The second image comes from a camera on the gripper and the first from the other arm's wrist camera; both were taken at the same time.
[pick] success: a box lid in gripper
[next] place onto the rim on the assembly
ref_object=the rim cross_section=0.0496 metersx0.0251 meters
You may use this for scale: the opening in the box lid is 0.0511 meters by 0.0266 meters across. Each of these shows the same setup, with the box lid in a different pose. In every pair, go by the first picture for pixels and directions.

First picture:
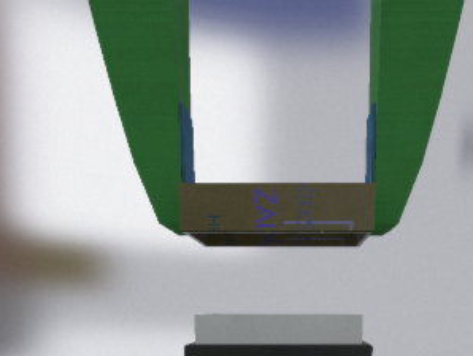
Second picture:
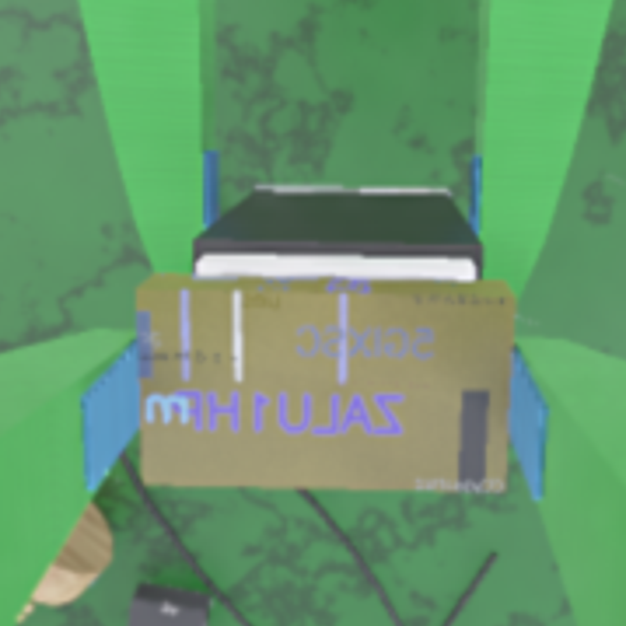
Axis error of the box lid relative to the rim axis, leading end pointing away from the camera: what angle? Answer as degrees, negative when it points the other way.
0

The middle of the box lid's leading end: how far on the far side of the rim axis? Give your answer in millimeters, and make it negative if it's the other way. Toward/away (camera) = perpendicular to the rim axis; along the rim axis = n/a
0.0

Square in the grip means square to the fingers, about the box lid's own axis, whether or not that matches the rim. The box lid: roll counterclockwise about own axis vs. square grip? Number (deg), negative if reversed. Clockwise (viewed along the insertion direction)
0
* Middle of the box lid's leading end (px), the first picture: (279, 240)
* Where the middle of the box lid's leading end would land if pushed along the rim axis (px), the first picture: (280, 314)

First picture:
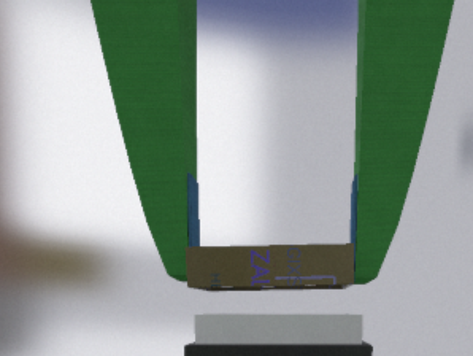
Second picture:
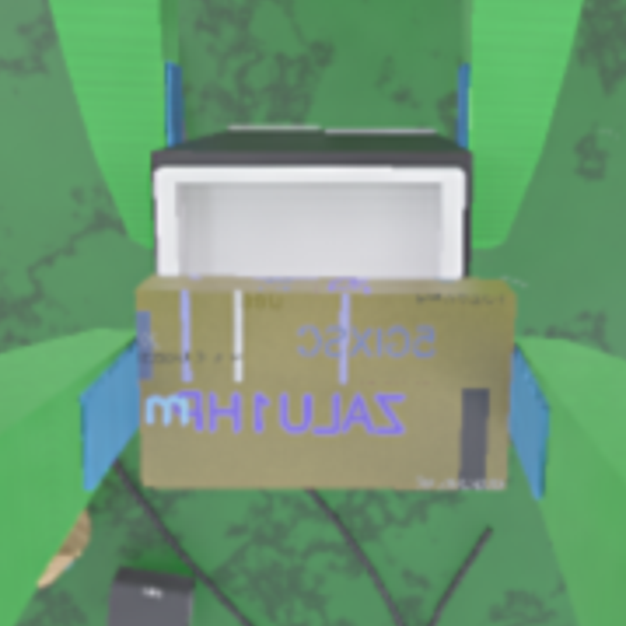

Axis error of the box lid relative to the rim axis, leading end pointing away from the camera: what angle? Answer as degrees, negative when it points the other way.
0

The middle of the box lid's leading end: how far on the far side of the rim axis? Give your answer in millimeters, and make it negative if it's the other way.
17.8

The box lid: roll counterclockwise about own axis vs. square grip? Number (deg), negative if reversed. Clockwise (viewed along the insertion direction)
0
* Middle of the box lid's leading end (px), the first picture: (274, 288)
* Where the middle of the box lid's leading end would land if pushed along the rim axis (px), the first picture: (274, 313)

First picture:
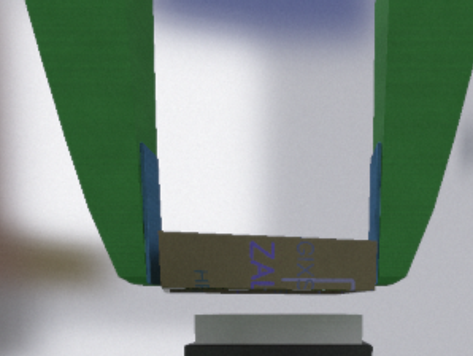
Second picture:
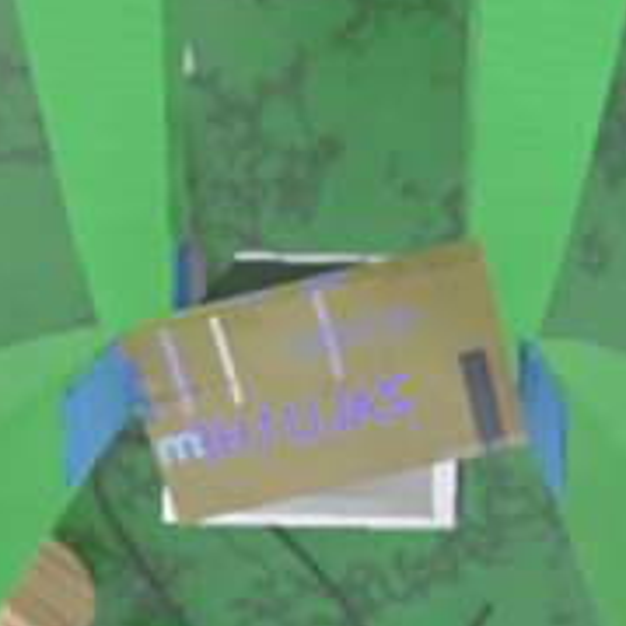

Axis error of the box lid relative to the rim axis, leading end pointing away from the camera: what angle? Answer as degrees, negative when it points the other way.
0

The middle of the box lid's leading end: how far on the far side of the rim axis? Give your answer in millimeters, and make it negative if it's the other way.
-17.0

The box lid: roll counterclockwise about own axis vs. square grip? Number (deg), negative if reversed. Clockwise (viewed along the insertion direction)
16
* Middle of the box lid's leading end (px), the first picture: (264, 292)
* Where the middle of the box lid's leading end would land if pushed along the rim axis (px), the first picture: (264, 314)

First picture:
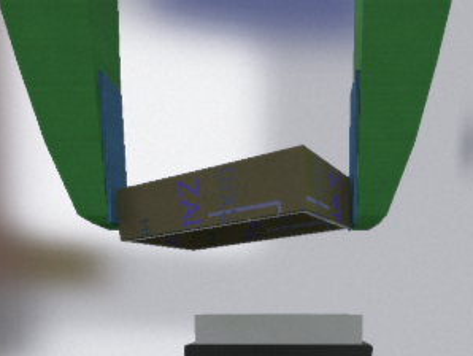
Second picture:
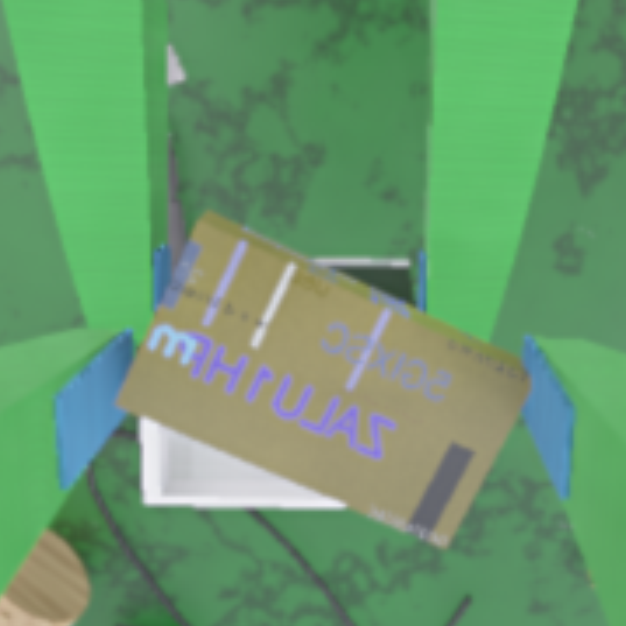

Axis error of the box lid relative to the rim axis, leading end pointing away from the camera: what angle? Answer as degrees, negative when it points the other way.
0

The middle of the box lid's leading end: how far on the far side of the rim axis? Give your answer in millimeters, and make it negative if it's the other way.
-19.7

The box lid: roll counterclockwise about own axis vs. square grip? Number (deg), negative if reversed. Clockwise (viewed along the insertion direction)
-25
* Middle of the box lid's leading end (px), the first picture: (237, 235)
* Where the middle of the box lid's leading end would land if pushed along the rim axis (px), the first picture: (239, 314)
